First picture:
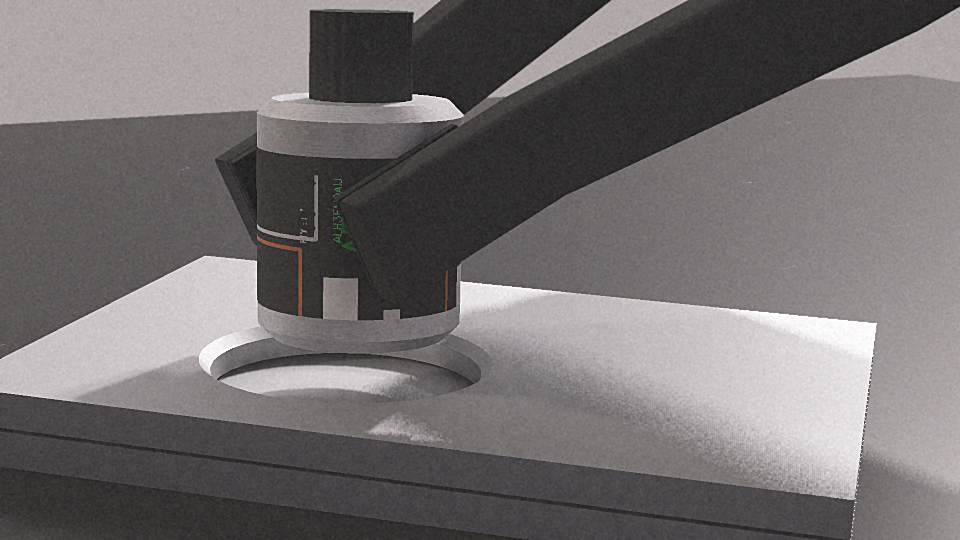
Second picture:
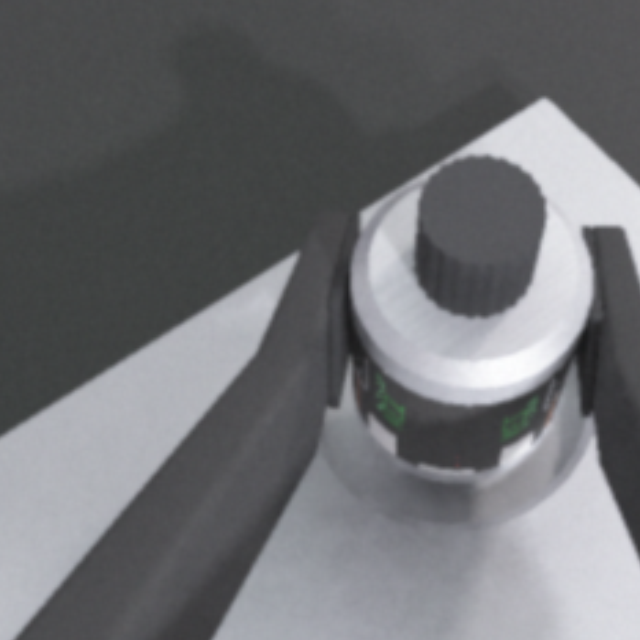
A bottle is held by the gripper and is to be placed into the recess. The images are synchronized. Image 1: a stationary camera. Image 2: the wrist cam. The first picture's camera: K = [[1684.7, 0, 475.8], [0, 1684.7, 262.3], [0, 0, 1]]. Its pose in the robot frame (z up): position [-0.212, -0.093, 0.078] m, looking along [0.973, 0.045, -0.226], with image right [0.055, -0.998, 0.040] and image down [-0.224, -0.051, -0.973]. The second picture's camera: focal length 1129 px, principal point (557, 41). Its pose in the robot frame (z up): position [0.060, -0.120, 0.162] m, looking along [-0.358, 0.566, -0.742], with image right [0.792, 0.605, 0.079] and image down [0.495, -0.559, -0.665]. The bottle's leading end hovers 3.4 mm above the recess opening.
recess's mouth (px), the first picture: (346, 358)
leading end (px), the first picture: (358, 333)
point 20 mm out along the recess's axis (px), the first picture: (349, 219)
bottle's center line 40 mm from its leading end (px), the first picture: (361, 48)
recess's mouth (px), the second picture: (456, 381)
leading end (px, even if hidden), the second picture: (455, 383)
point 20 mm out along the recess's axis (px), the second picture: (458, 313)
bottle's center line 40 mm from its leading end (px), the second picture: (479, 232)
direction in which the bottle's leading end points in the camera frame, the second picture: [-0.13, 0.65, 0.75]
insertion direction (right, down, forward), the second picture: [-0.08, 0.67, 0.74]
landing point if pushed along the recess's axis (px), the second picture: (455, 394)
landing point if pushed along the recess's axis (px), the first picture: (358, 356)

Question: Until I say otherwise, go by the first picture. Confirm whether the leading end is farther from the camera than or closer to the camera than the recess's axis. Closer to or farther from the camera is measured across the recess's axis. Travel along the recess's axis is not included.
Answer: farther

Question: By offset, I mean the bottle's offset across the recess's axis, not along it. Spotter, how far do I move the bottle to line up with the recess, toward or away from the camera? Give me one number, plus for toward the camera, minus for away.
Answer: +0.9 mm

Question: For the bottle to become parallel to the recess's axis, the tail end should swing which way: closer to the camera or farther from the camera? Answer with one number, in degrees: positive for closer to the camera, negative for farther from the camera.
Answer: 3

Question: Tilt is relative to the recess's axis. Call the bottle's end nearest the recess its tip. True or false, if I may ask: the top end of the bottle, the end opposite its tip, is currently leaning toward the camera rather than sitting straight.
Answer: False

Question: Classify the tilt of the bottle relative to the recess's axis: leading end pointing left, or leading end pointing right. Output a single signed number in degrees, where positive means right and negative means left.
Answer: 1

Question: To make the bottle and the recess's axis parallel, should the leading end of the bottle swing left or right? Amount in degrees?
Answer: left, 1°

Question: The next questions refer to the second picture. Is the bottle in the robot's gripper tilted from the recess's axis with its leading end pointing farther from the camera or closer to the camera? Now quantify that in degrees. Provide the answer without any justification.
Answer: farther, 1°
